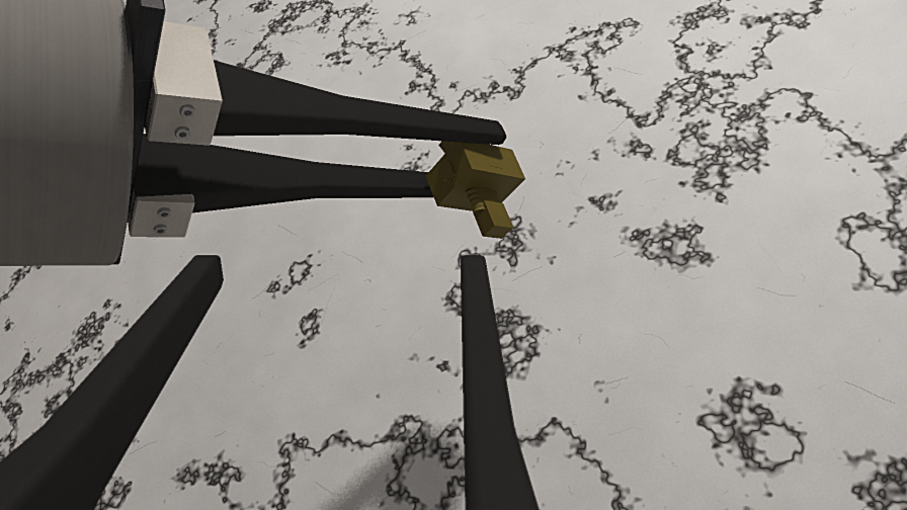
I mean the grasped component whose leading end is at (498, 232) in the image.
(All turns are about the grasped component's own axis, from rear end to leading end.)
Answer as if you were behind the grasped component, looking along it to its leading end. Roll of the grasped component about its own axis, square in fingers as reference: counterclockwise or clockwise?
counterclockwise
